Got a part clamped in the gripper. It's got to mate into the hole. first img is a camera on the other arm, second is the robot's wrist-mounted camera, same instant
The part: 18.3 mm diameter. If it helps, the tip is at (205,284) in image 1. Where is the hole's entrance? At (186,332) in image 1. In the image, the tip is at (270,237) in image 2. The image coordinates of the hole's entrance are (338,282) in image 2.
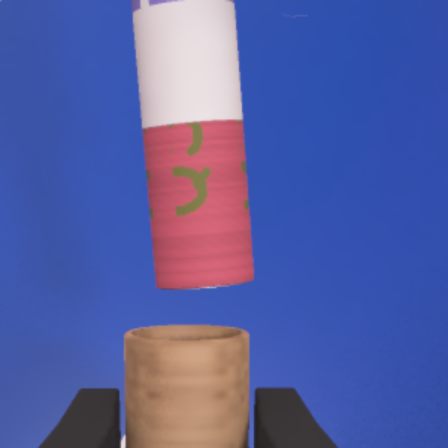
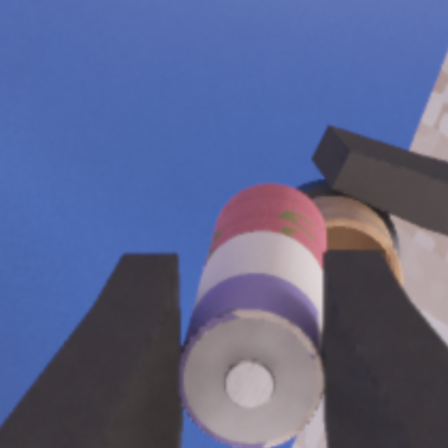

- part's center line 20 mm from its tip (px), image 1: (196,175)
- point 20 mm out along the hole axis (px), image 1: (186,216)
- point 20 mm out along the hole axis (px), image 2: (345,313)
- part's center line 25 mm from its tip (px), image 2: (263,283)
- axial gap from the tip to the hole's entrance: 7 mm
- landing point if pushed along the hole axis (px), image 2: (270,228)
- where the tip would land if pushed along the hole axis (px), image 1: (205,321)

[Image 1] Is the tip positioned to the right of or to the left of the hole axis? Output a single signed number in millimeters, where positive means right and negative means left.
3

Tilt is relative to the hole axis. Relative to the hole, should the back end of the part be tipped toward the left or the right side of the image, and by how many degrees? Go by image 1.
Toward the right side, 4 degrees

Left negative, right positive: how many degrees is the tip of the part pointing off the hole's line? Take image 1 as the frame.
4°

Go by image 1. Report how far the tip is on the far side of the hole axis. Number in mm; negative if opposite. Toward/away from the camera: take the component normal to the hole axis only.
14

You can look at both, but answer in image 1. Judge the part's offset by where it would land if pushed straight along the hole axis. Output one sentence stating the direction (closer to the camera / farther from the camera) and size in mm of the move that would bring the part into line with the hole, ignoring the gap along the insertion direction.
Move it 14 mm closer to the camera.

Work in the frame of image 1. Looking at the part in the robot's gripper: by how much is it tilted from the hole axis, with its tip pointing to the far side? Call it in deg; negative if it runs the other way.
-1

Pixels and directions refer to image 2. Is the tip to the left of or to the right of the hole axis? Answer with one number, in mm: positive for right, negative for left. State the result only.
-12

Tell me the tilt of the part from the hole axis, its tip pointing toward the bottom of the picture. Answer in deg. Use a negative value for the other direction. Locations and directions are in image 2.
-4

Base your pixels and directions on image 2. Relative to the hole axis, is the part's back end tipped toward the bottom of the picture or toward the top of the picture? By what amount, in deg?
4 degrees down
